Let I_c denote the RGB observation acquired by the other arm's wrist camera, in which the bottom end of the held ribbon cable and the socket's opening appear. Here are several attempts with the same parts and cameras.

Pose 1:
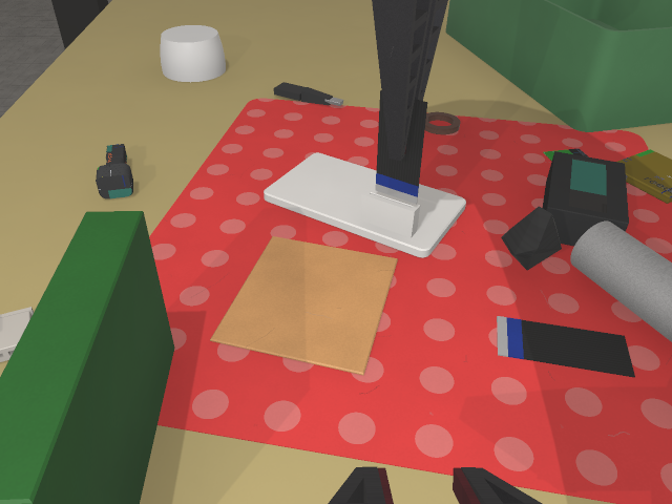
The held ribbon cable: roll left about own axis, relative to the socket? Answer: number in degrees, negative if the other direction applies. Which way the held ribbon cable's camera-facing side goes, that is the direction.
+1
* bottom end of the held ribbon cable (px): (395, 196)
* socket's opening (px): (390, 199)

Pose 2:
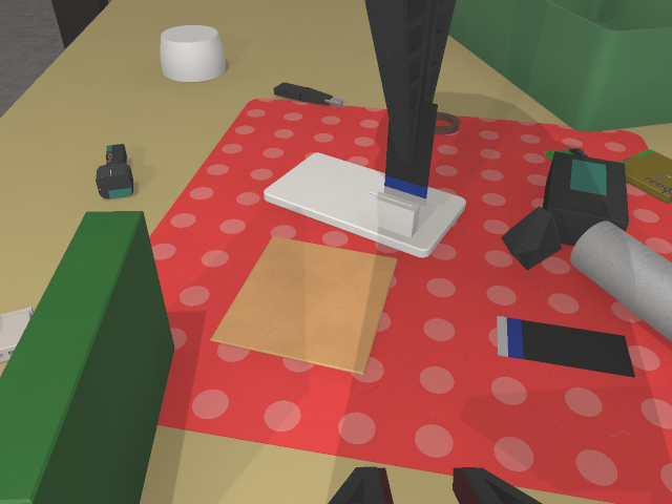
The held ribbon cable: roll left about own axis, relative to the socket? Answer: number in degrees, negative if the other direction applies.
0
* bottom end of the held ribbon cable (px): (404, 198)
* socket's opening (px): (390, 199)

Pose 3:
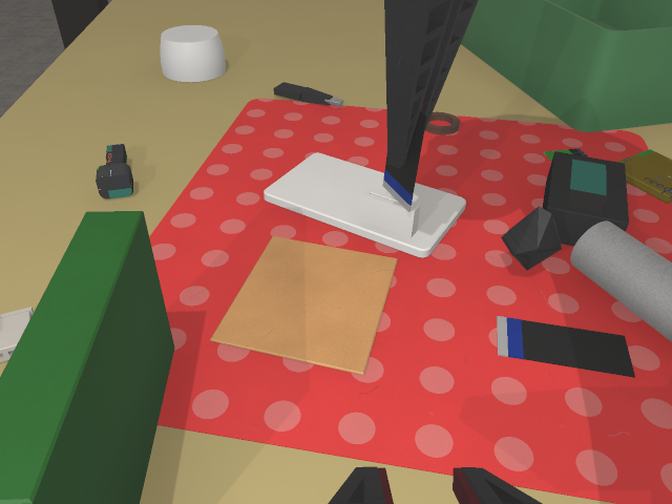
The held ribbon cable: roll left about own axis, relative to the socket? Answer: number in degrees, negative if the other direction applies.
+28
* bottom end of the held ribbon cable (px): (396, 198)
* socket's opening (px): (390, 199)

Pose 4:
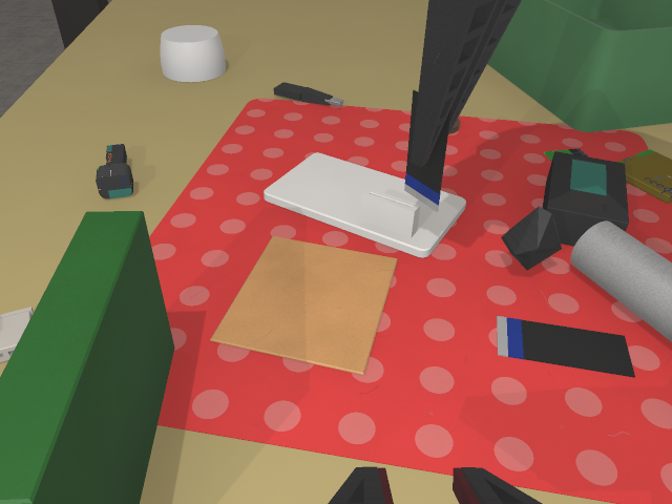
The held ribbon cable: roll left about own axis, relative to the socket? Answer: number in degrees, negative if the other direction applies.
+22
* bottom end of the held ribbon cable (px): (420, 200)
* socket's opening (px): (390, 199)

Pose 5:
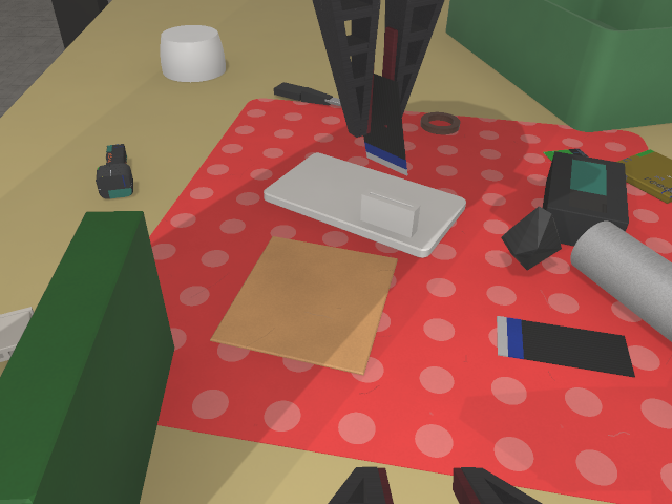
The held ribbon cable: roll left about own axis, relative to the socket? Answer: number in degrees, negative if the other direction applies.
+9
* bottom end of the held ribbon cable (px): (387, 166)
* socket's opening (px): (390, 199)

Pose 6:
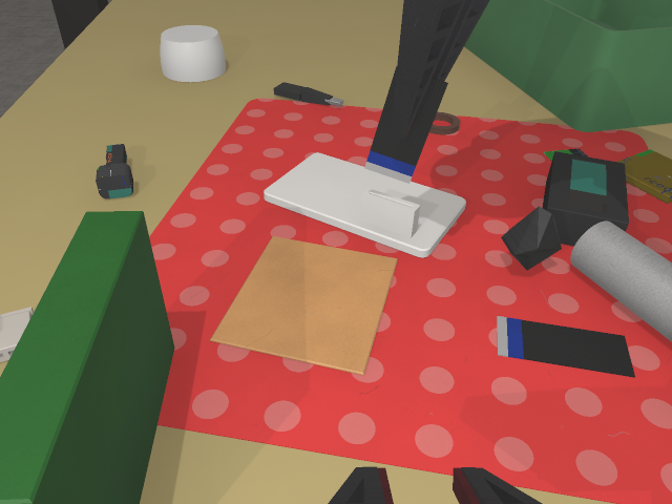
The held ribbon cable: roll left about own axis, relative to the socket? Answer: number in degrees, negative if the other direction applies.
-17
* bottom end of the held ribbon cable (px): (386, 175)
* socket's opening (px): (390, 199)

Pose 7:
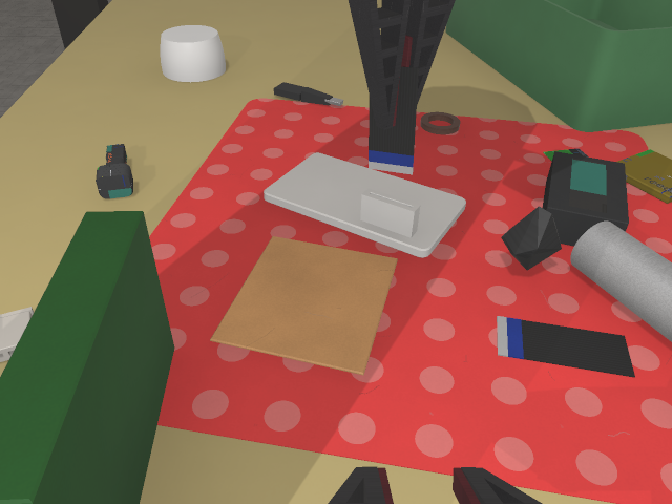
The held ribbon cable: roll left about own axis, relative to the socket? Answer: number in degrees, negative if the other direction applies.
-12
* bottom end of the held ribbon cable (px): (390, 171)
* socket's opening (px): (390, 199)

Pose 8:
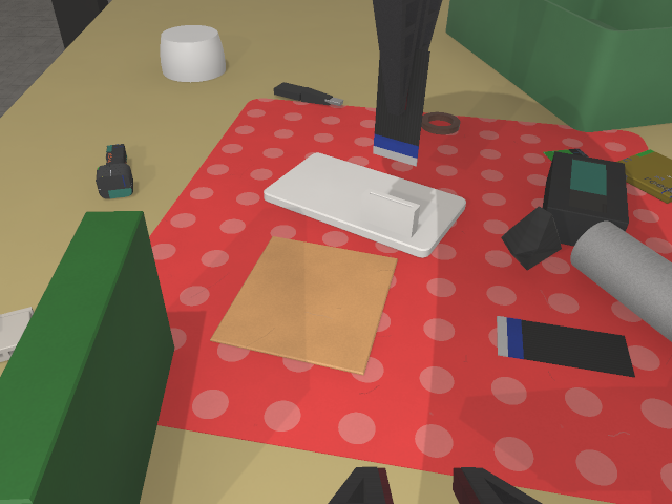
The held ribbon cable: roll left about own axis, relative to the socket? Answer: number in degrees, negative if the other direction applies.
0
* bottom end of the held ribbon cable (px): (394, 159)
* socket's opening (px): (390, 199)
